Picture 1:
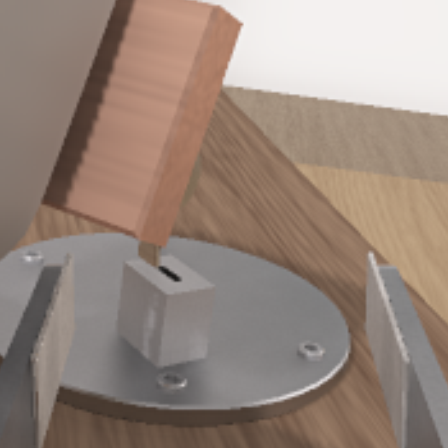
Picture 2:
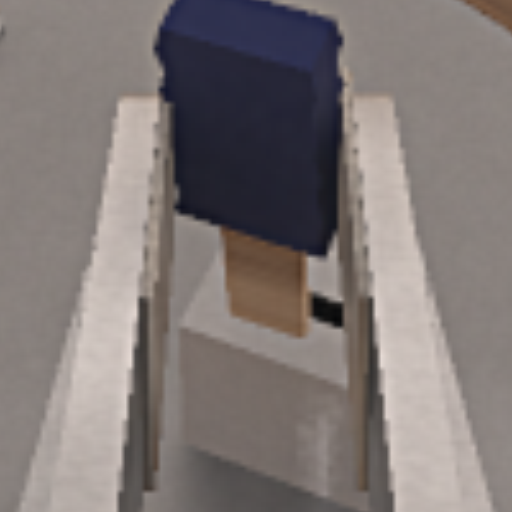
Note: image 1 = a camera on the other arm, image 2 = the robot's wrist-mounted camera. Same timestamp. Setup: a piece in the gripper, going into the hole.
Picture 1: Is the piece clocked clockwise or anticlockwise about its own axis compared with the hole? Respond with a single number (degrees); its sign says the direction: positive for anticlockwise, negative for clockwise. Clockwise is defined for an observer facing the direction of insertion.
1
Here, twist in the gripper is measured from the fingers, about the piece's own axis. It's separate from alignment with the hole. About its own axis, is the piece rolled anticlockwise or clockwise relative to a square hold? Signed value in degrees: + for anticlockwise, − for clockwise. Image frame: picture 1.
-22
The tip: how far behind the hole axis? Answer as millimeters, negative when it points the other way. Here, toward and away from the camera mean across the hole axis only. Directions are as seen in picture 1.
-1.7
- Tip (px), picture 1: [149, 261]
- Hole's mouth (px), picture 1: [169, 273]
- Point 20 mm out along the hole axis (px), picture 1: [181, 186]
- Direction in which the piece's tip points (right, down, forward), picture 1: [-0.05, 0.97, 0.23]
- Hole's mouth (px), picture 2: [306, 303]
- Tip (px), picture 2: [269, 320]
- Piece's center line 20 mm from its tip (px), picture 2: [258, 172]
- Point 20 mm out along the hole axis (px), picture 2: [310, 143]
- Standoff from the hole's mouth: 3.0 mm
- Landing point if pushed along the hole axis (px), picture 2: [269, 343]
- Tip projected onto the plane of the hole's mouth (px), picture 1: [147, 274]
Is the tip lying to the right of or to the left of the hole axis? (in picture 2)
Left
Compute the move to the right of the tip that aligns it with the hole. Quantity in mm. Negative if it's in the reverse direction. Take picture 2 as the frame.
3.1
